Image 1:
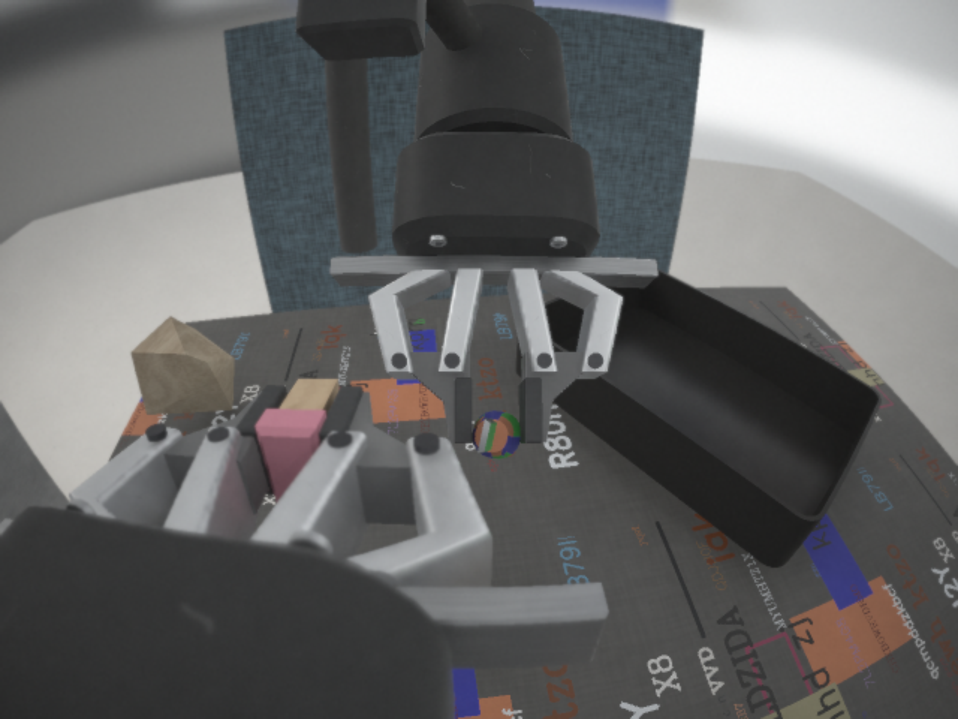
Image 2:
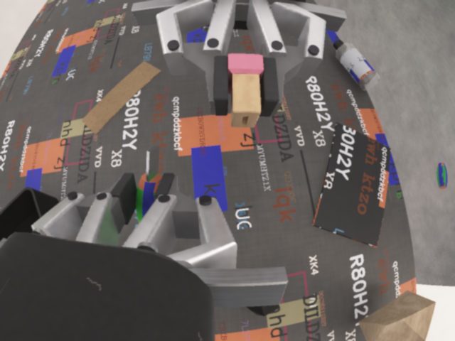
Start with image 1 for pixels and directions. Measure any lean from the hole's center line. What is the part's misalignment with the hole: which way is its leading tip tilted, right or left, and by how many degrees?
Left, 17 degrees

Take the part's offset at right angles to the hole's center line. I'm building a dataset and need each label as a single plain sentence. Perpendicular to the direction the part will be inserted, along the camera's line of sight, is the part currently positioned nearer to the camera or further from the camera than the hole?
It is positioned further from the camera.

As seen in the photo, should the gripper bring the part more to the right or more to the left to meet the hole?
It should bring it more to the left.

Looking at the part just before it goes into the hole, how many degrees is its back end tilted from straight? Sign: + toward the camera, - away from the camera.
-30°

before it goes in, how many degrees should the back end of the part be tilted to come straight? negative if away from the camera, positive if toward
+30°
